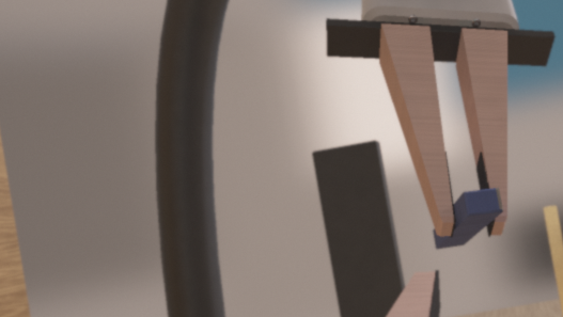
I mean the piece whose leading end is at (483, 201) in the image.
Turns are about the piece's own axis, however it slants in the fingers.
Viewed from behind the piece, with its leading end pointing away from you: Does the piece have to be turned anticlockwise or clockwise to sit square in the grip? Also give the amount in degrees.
8° anticlockwise

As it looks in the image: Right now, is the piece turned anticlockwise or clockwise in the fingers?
Anticlockwise
